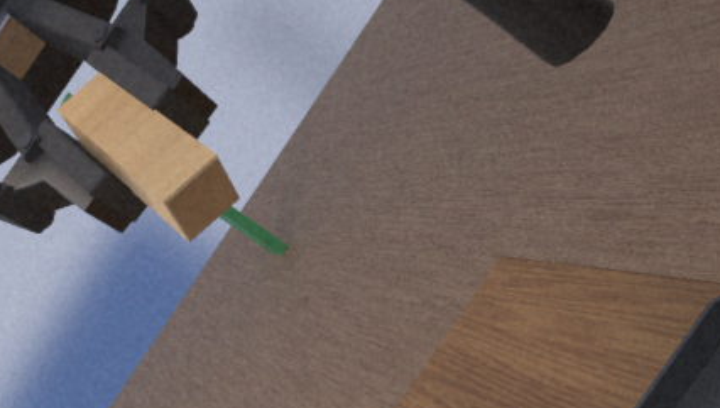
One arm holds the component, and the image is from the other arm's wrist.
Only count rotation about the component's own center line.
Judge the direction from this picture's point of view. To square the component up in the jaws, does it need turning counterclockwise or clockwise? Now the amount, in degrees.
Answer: 16° counterclockwise
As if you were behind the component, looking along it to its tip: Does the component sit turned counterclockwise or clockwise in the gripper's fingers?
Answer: Counterclockwise
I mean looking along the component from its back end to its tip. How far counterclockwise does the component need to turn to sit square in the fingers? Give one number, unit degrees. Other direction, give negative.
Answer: -16
